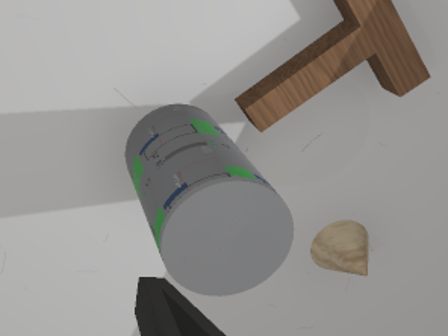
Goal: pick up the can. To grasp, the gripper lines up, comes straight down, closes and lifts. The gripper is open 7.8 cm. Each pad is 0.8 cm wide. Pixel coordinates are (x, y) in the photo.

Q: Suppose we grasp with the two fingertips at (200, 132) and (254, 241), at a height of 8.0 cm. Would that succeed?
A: Yes.
